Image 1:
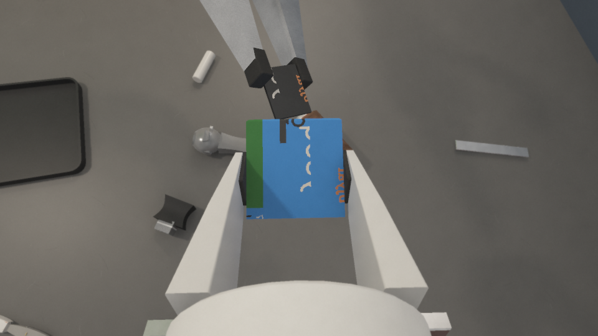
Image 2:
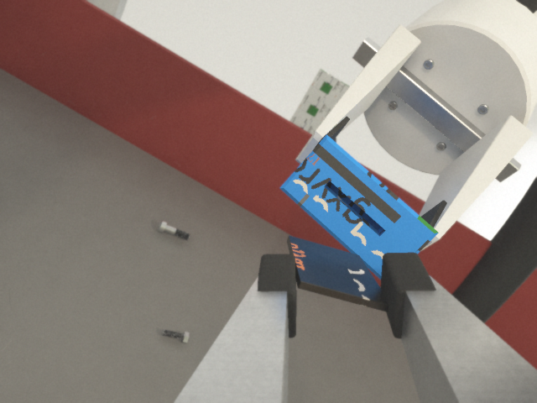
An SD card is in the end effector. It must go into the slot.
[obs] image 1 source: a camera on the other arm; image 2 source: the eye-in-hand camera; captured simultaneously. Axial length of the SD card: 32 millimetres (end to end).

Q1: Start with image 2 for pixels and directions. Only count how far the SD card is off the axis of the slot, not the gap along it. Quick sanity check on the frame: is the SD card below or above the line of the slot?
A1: Below
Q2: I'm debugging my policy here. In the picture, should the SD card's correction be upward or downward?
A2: Upward
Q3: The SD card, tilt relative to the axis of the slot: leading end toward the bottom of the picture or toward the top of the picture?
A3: Up
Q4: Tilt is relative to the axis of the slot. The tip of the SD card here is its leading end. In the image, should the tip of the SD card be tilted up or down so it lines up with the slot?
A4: down
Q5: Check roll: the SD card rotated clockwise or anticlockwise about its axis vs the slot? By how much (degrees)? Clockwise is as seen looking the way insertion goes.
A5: Anticlockwise, 23.0°
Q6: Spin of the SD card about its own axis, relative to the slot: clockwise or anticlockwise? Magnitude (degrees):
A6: Anticlockwise, 23.0°
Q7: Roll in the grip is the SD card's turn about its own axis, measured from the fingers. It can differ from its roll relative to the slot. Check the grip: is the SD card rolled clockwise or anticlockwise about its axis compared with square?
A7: Clockwise
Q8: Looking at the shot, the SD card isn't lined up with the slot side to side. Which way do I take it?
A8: Right
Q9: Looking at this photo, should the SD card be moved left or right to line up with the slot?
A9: It should be moved right.
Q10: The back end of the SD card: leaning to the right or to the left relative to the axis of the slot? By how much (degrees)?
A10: Right, 13.9°
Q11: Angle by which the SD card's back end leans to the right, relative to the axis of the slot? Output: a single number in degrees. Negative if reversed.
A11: 13.9
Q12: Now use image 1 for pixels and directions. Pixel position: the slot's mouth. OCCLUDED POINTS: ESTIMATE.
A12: (295, 123)
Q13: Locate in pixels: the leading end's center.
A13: (294, 116)
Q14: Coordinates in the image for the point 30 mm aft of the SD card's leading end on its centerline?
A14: (277, 70)
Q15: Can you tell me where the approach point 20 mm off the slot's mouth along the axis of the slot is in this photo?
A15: (294, 88)
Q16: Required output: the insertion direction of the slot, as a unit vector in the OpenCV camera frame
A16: [0.02, 0.99, -0.11]
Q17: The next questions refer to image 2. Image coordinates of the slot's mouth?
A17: (354, 208)
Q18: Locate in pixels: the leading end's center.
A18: (323, 248)
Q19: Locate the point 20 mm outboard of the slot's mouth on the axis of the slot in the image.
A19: (354, 215)
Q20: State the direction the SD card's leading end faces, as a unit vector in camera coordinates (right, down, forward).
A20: [-0.04, -0.27, 0.96]
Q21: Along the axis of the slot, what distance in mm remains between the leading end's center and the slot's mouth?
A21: 8.4 mm
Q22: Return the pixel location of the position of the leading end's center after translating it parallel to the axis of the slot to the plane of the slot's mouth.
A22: (324, 243)
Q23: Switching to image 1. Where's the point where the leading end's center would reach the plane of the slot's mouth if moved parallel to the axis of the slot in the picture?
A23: (294, 130)
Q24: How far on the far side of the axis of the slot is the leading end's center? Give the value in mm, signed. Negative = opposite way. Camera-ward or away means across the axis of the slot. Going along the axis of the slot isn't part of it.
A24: 15.5
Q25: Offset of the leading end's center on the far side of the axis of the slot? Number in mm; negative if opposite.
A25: 15.5
